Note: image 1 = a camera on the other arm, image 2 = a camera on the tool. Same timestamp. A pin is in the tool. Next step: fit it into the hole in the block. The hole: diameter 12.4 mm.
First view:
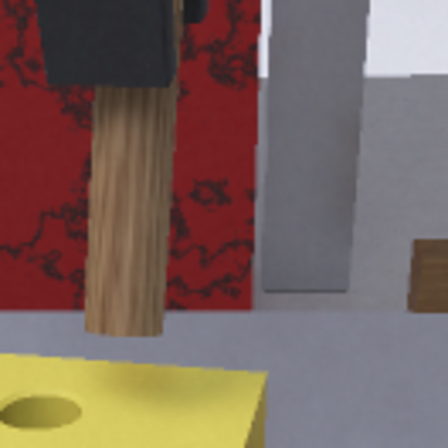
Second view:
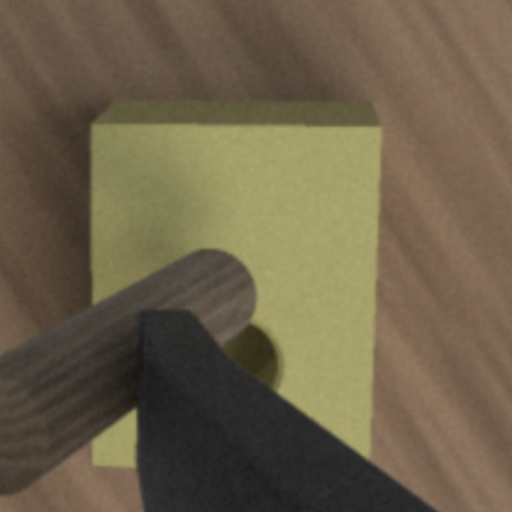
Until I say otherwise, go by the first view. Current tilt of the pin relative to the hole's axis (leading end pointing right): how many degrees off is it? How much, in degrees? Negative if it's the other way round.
-5
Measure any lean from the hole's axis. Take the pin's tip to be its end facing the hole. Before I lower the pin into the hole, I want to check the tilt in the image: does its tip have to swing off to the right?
Yes
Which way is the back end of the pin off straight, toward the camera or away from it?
Away from the camera, by 15°.
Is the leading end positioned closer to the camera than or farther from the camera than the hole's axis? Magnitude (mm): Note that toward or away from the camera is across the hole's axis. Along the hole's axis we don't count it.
Closer, 1.7 mm
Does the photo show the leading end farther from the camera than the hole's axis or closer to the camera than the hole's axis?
Closer
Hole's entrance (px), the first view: (40, 408)
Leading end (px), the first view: (123, 331)
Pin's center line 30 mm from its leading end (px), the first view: (134, 115)
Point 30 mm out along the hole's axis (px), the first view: (27, 215)
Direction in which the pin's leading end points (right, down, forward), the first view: [-0.05, 0.96, 0.28]
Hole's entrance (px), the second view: (230, 365)
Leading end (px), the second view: (212, 293)
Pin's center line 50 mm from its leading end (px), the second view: (34, 406)
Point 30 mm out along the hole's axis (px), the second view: (218, 441)
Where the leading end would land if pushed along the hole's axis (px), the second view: (218, 270)
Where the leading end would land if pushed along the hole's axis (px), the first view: (125, 409)
